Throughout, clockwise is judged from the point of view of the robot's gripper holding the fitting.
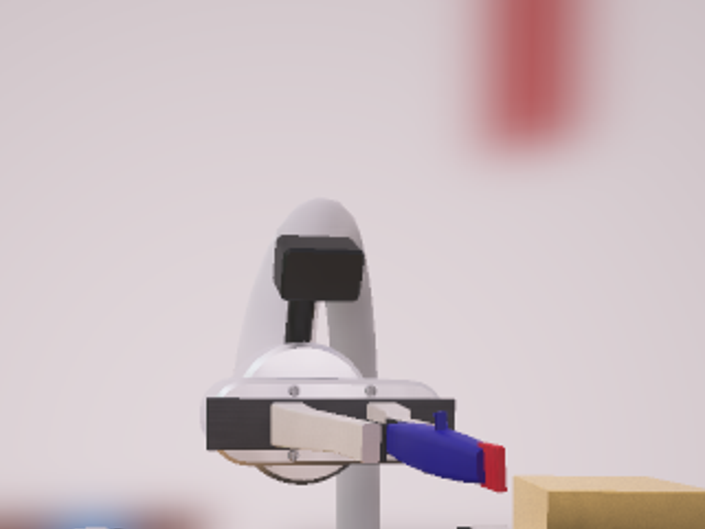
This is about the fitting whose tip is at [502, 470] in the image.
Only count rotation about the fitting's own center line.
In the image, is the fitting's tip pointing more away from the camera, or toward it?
Toward
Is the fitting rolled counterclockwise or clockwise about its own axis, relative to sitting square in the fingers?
Clockwise
